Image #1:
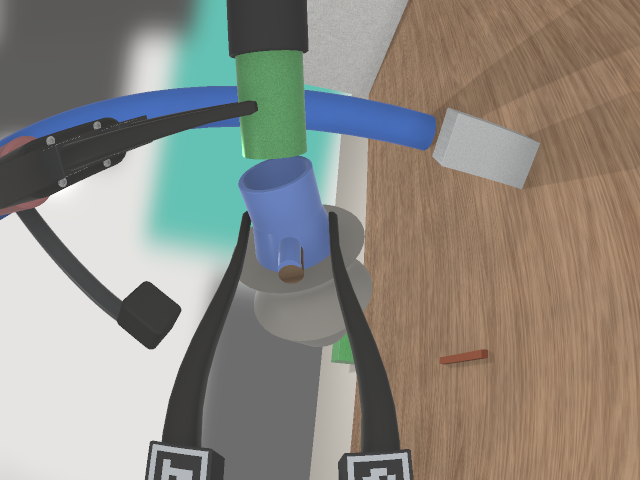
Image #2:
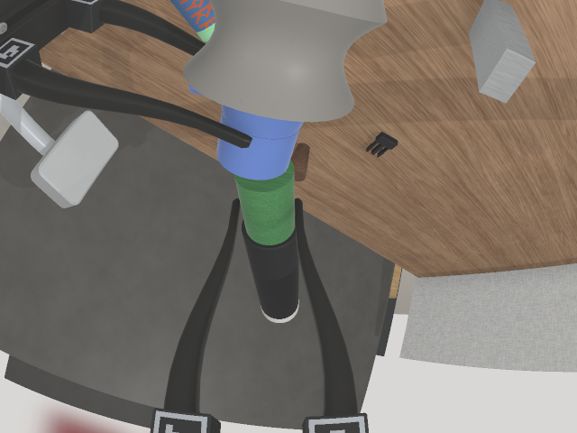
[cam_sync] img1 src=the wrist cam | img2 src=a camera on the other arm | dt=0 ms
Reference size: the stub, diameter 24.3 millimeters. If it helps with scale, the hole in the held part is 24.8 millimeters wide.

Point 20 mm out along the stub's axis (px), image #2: [259, 130]
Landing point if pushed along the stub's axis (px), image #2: [254, 168]

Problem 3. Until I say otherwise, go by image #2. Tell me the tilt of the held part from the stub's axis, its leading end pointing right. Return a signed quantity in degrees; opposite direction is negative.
-16

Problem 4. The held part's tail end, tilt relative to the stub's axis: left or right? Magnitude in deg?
Right, 16 degrees

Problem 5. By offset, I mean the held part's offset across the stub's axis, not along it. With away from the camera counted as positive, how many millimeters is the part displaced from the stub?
1.3 mm

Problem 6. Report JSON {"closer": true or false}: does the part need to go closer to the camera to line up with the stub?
{"closer": true}
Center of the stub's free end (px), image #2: [264, 169]
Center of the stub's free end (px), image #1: [274, 152]
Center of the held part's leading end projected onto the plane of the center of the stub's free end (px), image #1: [273, 154]
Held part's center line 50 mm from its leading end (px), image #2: [282, 31]
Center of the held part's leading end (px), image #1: [274, 172]
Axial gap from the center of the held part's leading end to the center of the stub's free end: 6.7 mm

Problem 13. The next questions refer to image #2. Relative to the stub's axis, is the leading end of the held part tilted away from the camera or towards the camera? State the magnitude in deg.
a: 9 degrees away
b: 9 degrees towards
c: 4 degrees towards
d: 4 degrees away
c

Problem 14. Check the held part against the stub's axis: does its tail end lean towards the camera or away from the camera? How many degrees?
Away, 4 degrees
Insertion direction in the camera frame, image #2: [0.02, 0.61, 0.79]
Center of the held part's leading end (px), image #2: [253, 156]

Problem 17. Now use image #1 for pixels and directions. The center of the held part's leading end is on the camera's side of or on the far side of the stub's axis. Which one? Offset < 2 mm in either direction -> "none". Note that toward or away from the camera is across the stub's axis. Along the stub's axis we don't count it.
Camera's side

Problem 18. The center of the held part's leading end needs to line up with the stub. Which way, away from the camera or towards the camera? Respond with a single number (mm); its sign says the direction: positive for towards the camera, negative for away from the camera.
-3.9
